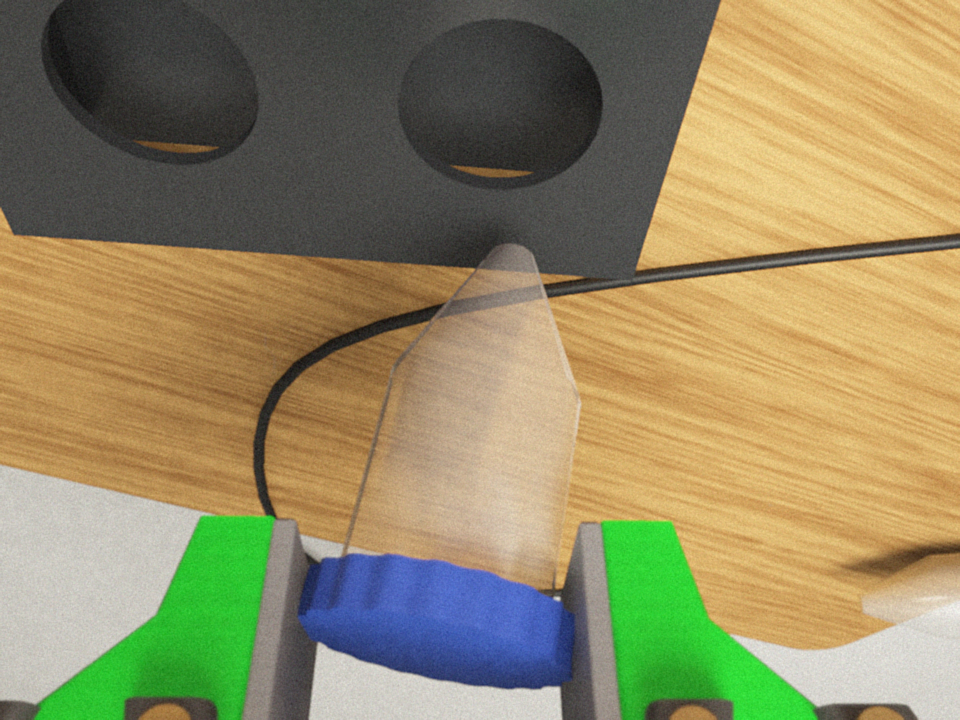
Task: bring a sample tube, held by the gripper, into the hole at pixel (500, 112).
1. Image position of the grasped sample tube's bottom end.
(512, 257)
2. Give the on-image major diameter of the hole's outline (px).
204 px
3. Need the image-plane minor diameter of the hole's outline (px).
170 px
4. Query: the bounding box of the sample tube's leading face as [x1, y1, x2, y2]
[491, 243, 534, 270]
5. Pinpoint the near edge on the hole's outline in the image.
(500, 18)
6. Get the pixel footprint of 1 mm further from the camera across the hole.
7.0
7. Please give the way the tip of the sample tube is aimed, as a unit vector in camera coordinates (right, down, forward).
[0.18, -0.84, 0.51]
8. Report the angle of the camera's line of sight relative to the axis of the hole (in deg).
37 degrees
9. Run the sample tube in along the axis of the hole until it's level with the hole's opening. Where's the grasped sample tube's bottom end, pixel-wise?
(512, 214)
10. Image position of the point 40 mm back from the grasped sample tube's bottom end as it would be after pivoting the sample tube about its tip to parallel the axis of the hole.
(511, 546)
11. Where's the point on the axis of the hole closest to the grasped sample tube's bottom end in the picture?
(499, 155)
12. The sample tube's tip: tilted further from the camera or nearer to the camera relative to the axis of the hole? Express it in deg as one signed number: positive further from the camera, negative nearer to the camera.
-6
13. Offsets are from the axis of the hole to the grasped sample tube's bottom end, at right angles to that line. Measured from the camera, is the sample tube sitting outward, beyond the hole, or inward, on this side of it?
Outward
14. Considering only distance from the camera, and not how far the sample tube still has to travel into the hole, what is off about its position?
It is too far from the camera
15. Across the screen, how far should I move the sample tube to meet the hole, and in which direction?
1.7 mm to the left
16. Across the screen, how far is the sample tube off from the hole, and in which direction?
1.7 mm to the right
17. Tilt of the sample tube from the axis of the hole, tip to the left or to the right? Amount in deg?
right, 9 degrees
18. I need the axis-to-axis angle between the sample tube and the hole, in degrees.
11 degrees
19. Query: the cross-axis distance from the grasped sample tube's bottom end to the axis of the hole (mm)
16.6 mm
